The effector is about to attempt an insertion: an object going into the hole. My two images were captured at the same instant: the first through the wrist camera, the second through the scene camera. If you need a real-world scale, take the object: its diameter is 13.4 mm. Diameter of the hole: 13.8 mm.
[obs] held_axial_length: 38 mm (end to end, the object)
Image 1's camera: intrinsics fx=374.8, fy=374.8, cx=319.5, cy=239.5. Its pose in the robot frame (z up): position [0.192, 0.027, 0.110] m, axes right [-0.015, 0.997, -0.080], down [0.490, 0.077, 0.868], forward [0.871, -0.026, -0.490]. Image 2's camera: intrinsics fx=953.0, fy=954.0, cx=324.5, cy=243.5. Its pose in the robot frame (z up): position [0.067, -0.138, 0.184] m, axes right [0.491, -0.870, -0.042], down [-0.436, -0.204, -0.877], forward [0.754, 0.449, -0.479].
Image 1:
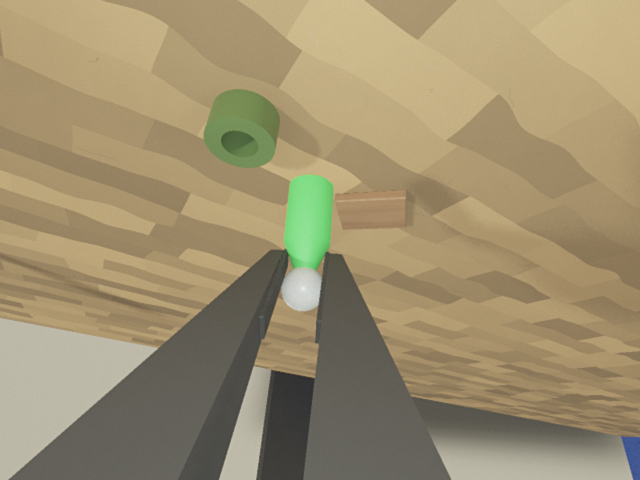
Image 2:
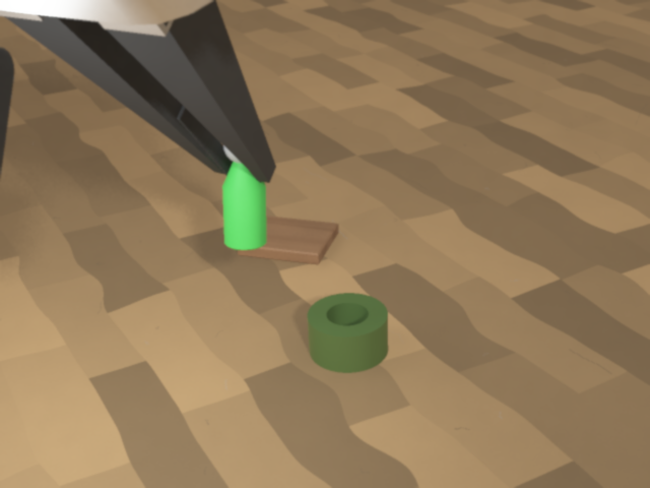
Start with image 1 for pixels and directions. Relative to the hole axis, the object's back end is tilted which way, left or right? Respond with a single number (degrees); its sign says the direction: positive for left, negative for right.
-3
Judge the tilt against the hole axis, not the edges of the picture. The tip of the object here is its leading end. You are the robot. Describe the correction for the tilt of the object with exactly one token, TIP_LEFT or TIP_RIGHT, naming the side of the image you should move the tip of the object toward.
TIP_RIGHT
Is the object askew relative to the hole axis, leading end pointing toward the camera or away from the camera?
Toward
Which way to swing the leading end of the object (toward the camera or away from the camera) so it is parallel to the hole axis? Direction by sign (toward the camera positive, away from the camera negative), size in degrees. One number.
-7
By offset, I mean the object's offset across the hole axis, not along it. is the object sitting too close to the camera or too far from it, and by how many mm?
too close to the camera, 18.4 mm
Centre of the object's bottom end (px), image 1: (311, 185)
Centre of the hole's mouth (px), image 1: (239, 144)
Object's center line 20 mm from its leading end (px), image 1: (306, 246)
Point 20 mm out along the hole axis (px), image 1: (228, 187)
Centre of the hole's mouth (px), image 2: (347, 314)
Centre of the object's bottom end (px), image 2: (245, 243)
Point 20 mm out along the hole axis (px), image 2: (345, 261)
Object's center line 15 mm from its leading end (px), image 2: (244, 198)
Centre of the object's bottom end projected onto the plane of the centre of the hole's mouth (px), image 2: (252, 311)
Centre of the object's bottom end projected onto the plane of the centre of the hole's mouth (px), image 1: (318, 124)
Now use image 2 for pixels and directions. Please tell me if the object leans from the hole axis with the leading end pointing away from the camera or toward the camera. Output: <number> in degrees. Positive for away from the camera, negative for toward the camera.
-7
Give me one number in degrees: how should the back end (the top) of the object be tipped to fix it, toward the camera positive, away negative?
+7°
